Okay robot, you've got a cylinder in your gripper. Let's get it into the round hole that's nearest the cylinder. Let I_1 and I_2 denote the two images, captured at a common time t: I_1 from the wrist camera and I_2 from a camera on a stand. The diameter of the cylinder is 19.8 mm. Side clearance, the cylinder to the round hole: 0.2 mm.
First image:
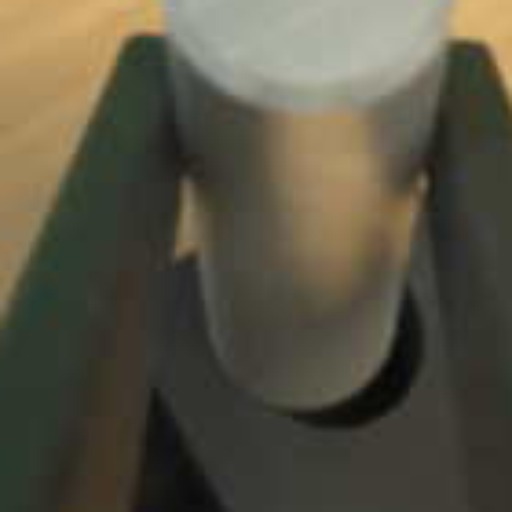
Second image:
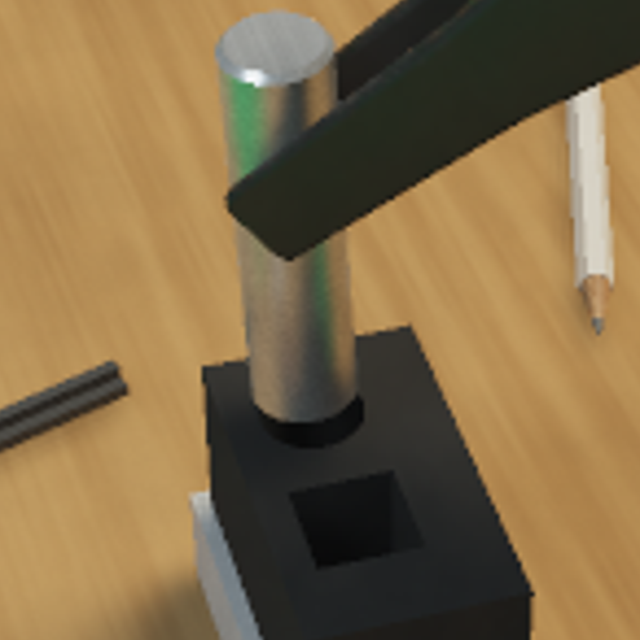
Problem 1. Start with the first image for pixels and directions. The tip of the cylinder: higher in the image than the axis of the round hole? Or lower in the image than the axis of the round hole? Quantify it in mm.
0 mm
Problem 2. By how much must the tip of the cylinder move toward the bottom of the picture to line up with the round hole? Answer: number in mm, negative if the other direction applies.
0
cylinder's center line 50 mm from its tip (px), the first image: [305, 132]
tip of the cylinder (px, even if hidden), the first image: [301, 317]
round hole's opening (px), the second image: [311, 411]
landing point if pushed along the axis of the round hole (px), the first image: [301, 337]
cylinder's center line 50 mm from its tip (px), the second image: [286, 176]
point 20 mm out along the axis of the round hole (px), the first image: [339, 288]
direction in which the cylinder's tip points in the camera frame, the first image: [0.00, 0.52, 0.85]
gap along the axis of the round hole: 9 mm
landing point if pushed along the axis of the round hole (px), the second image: [306, 424]
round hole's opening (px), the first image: [334, 336]
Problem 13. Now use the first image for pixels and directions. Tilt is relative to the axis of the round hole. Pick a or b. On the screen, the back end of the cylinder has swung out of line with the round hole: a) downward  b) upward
b
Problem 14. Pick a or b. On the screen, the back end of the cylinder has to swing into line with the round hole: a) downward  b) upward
a
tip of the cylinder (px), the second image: [305, 391]
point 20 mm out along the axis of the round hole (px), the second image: [309, 332]
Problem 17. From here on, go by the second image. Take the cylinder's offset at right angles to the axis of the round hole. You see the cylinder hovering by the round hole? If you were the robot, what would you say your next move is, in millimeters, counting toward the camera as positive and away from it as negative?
-4 mm
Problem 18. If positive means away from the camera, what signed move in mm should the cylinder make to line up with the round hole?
+4 mm
